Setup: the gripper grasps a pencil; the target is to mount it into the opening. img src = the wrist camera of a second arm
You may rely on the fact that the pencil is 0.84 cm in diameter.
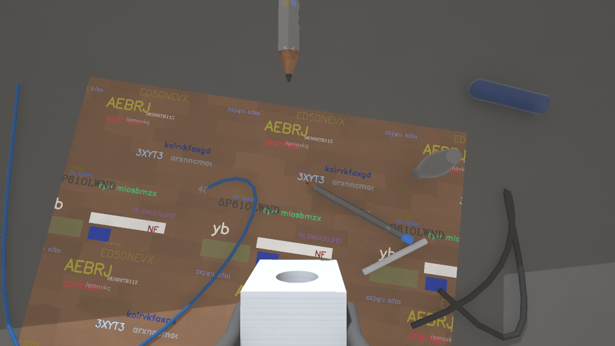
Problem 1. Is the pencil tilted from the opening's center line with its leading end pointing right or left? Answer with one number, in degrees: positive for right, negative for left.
0

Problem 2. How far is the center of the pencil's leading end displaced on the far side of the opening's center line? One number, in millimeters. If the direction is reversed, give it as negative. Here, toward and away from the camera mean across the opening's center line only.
-1
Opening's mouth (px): (297,276)
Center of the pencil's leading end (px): (288,81)
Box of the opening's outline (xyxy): [275, 270, 318, 282]
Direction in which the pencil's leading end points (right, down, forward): [-0.01, 1.00, -0.01]
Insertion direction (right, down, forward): [0.00, 1.00, -0.01]

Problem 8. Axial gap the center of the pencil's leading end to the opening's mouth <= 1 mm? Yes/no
No
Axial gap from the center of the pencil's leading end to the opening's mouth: 68 mm
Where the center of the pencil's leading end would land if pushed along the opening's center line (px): (288,277)
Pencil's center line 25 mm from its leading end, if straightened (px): (289,10)
